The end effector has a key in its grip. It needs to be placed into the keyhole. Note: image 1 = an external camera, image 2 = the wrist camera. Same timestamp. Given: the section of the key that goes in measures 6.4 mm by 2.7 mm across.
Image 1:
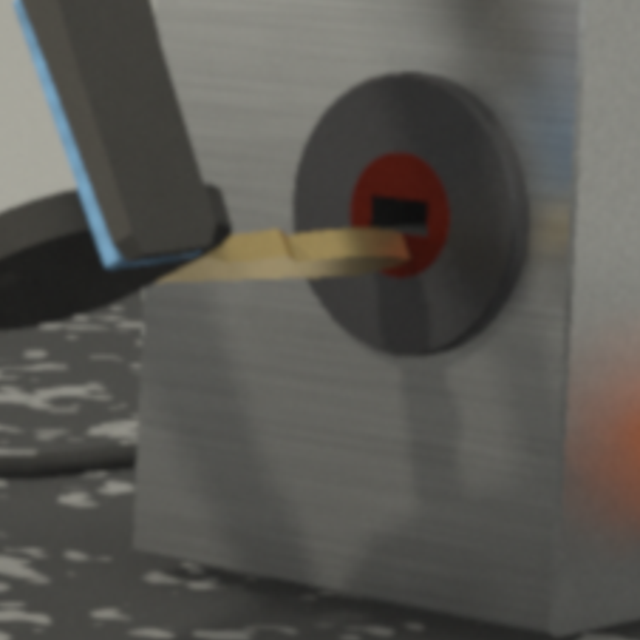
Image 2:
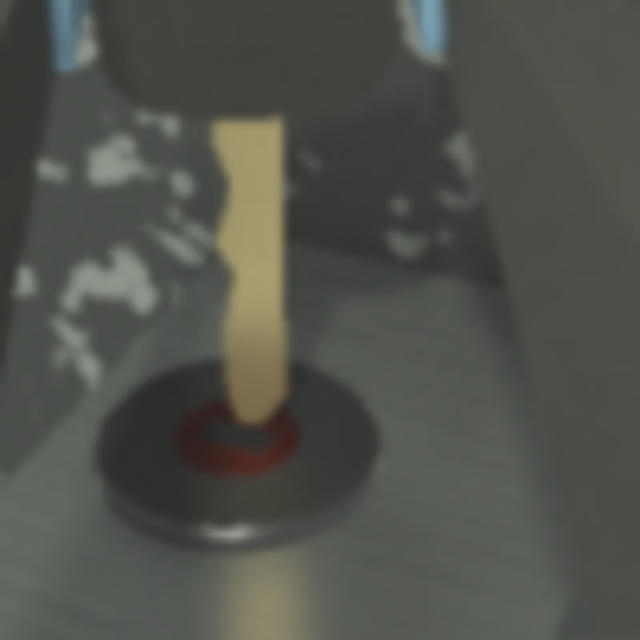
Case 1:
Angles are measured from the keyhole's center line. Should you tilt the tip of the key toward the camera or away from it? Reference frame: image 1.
away

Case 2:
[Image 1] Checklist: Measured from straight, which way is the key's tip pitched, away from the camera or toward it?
The tip is pitched 2° toward the camera.

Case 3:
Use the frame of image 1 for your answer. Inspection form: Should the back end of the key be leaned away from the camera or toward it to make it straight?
The back end should be leaned 2° toward the camera.

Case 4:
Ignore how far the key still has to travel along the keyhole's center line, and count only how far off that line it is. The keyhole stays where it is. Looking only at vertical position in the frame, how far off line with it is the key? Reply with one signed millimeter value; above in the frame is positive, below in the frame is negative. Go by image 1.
-3.4 mm

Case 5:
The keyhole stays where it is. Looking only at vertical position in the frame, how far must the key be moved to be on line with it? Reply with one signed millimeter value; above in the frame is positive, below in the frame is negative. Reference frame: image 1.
+3.4 mm

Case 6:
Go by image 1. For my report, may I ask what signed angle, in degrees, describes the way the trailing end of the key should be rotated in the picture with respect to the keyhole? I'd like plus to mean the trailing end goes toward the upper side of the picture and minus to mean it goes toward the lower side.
-2°

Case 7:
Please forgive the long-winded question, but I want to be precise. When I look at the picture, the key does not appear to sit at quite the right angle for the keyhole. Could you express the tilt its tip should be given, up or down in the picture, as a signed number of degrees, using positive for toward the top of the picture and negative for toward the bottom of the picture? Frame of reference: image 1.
+2°

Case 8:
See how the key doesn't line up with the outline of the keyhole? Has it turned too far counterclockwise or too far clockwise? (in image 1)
counterclockwise
